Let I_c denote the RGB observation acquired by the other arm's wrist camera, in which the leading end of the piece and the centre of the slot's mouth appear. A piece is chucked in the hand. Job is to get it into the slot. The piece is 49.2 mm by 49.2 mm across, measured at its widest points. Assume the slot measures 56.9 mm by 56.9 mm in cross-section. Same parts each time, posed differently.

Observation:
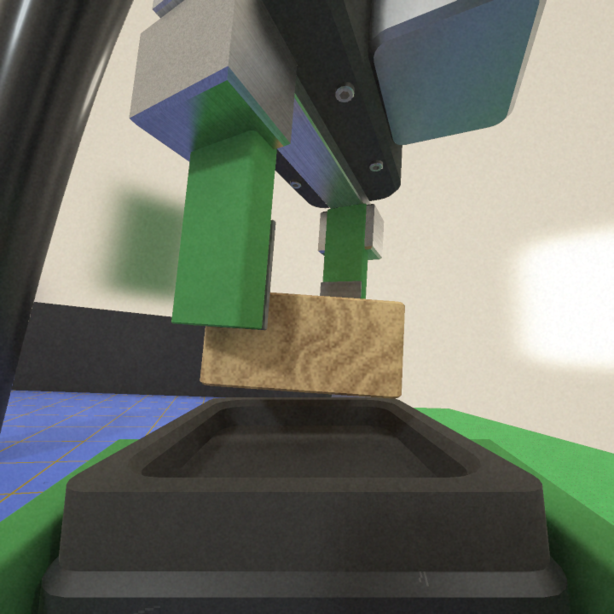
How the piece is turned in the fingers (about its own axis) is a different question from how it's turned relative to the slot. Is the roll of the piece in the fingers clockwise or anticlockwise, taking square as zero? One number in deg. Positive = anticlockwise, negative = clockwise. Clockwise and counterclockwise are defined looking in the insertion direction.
29

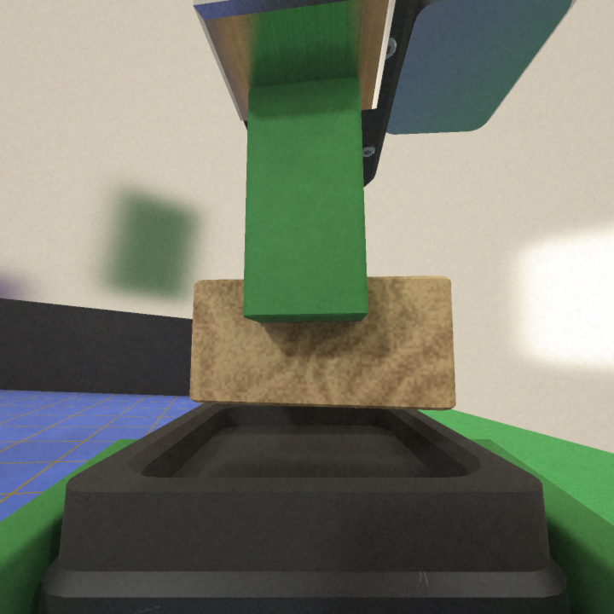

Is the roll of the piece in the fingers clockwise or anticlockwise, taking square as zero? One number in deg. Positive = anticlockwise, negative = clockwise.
0

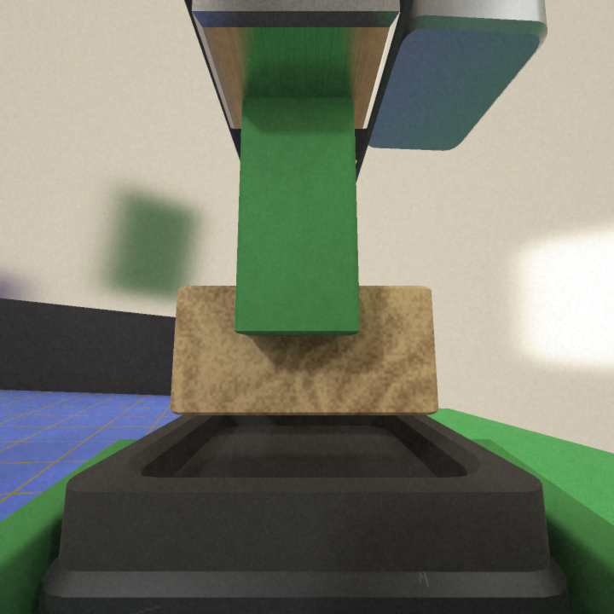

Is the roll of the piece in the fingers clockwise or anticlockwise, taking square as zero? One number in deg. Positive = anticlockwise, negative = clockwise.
0

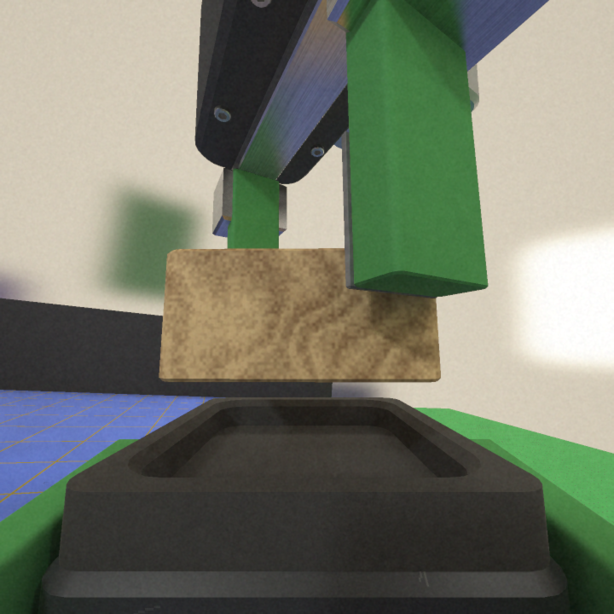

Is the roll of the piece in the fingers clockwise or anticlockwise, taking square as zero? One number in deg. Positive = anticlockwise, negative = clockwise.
-30

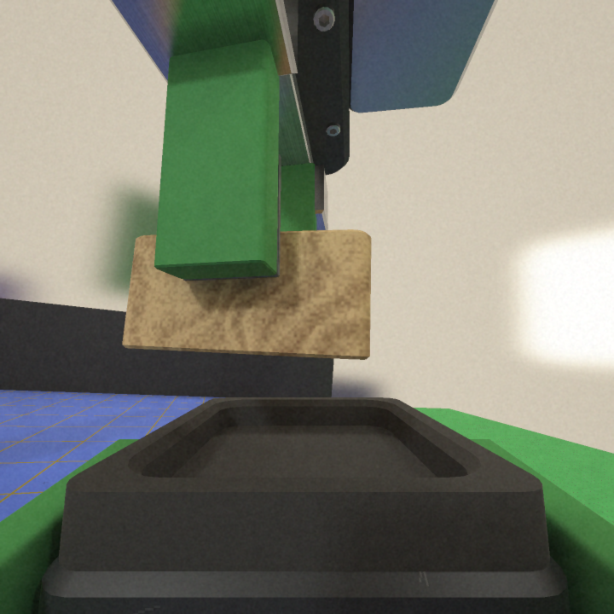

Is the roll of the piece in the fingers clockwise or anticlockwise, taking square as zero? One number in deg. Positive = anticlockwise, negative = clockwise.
0

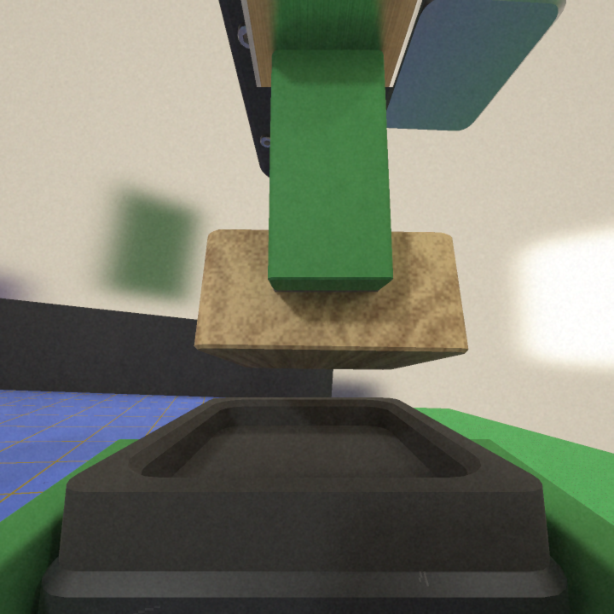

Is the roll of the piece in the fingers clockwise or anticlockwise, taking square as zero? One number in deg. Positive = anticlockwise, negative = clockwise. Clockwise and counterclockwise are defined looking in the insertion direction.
0

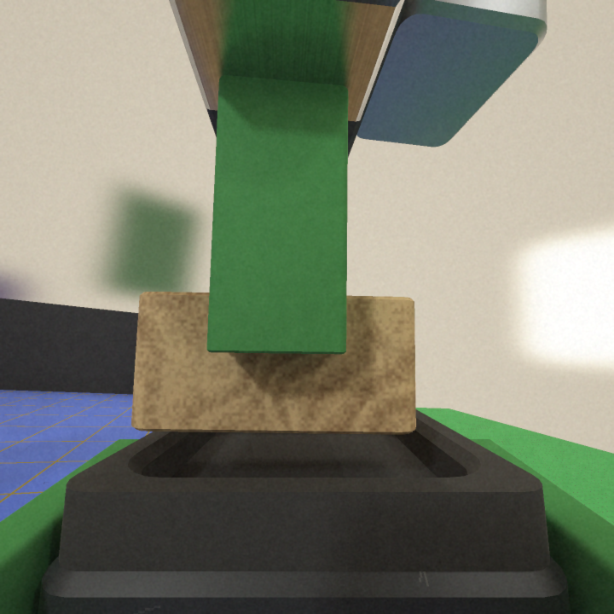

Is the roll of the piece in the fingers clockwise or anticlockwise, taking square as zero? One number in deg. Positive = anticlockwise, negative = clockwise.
-4

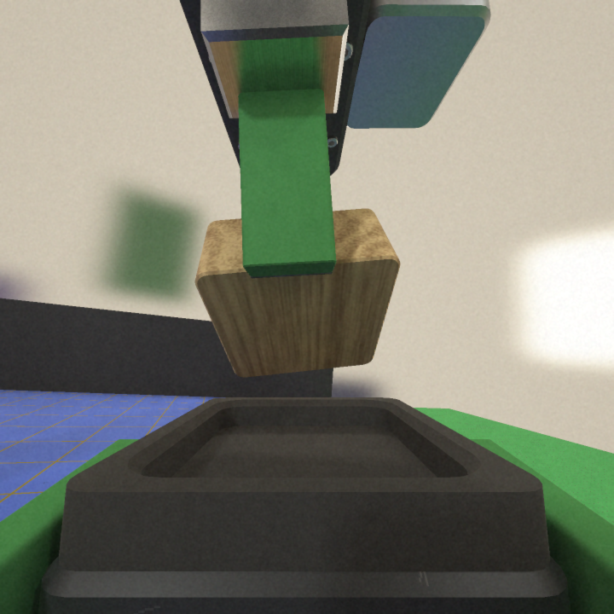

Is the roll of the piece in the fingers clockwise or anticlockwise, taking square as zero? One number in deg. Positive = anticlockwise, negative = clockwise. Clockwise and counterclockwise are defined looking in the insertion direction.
2
